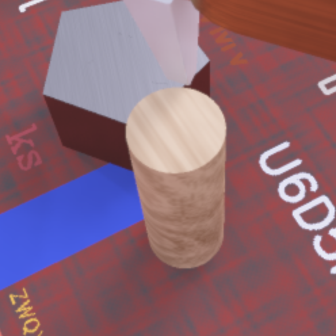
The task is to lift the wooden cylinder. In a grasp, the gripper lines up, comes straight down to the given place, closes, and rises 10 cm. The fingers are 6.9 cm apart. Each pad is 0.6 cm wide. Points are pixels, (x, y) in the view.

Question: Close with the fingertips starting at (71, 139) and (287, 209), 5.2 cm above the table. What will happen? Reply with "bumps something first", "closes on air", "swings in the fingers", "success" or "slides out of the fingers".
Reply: success
